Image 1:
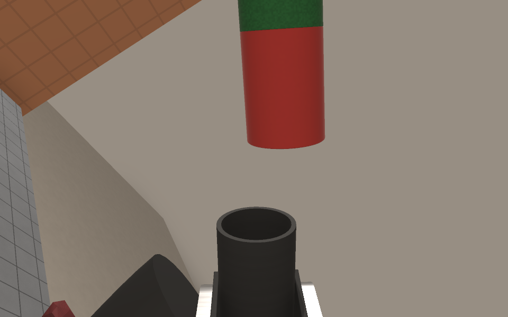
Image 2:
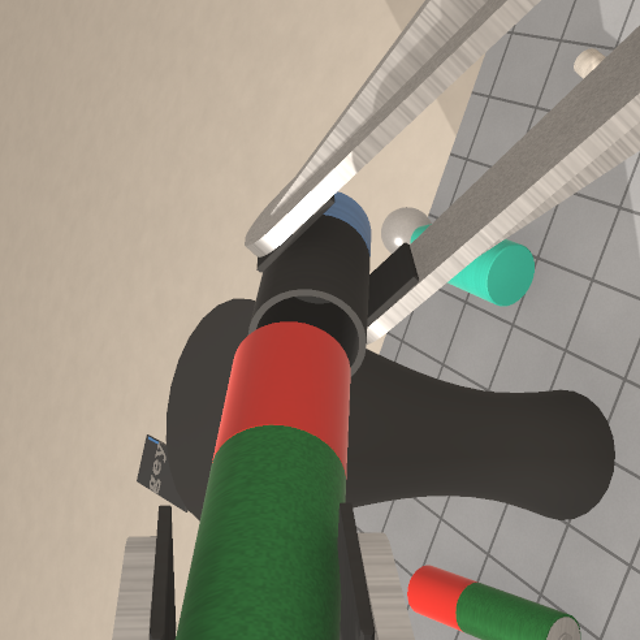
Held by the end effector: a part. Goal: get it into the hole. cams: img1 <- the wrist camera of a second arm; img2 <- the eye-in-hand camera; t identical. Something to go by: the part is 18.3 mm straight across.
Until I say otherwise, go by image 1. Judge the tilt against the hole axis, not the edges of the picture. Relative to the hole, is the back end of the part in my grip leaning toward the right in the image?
No
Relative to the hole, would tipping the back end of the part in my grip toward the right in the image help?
Yes
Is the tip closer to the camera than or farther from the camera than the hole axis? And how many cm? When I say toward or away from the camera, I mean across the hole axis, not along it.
Closer, 0.58 cm
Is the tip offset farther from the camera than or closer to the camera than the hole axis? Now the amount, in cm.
Closer, 0.58 cm
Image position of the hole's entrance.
(256, 223)
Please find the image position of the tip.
(285, 140)
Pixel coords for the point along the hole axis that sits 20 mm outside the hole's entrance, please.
(255, 151)
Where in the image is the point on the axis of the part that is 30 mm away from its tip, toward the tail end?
(280, 6)
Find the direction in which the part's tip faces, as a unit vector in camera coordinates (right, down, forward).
[0.06, 0.96, 0.28]
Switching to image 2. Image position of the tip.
(291, 369)
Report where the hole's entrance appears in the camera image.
(306, 341)
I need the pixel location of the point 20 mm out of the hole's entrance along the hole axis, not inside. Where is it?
(297, 403)
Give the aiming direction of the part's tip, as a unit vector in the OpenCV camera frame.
[0.12, -0.49, 0.87]
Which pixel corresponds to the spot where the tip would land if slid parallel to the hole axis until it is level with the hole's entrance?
(303, 295)
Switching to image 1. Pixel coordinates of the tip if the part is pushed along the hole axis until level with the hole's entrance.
(284, 233)
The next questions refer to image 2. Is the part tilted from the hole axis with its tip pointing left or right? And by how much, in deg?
Left, 1°
